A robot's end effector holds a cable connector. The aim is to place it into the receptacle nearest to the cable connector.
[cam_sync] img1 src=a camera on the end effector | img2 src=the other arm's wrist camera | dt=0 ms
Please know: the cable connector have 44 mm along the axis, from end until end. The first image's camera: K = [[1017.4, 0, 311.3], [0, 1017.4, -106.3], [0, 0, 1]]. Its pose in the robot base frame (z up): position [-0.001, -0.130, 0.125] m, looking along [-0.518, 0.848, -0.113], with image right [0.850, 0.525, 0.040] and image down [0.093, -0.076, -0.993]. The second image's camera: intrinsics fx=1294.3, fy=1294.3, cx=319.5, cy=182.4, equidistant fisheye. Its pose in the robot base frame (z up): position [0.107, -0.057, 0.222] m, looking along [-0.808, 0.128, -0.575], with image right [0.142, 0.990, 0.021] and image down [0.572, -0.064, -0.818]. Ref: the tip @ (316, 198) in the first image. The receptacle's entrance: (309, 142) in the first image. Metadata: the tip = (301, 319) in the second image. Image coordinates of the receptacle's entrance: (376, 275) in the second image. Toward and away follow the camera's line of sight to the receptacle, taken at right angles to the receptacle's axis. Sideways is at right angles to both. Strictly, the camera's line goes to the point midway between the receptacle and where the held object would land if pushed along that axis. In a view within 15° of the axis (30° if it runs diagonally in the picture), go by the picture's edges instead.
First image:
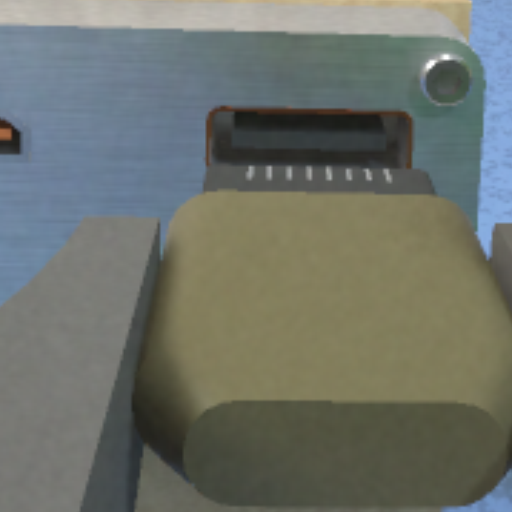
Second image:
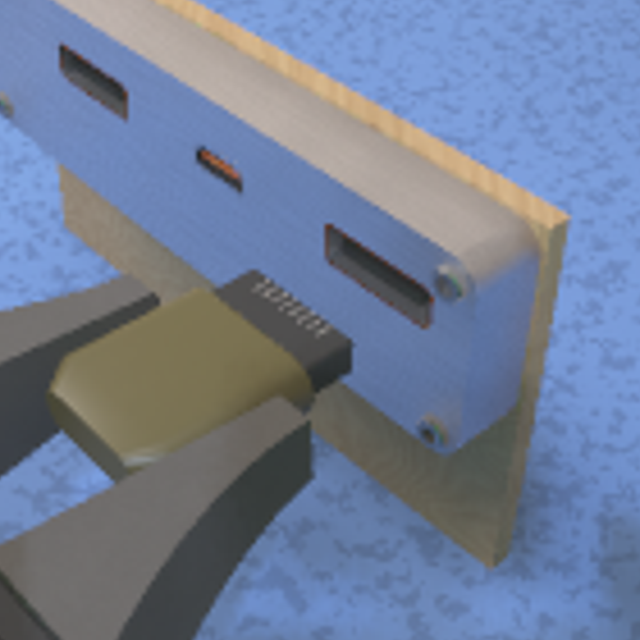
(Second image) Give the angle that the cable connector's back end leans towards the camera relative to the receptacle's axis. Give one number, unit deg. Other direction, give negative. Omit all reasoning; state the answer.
0
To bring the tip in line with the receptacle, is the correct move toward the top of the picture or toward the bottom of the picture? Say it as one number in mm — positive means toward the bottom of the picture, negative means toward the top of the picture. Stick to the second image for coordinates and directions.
0.0
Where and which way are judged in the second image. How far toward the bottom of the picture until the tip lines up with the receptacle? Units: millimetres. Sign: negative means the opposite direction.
0.0
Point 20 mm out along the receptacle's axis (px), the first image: (317, 206)
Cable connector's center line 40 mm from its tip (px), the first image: (342, 417)
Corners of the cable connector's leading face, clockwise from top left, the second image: (253, 265), (354, 340), (352, 374), (253, 299)
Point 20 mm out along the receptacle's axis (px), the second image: (292, 324)
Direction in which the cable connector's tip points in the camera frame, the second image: [0.74, -0.38, 0.56]
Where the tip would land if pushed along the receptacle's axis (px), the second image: (376, 275)
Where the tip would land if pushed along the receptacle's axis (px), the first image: (310, 142)
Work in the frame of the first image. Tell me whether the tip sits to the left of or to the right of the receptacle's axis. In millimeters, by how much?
0.0 mm
